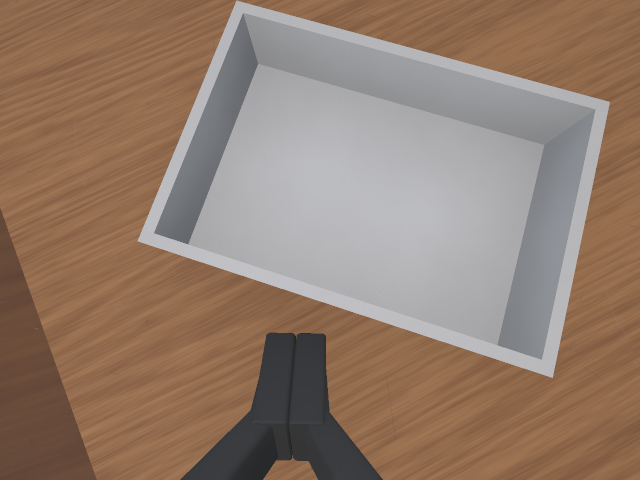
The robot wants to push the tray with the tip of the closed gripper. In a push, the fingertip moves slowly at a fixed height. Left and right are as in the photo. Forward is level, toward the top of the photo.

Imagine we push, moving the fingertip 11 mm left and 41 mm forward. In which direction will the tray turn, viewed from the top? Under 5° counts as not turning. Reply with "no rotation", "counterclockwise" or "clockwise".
clockwise

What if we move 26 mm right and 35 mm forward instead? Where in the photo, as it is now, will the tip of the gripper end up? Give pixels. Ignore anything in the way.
[368, 257]

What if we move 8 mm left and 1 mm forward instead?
[274, 352]

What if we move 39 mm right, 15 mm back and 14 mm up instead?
[420, 413]

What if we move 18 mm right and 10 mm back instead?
[349, 386]

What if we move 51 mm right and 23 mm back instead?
[447, 424]
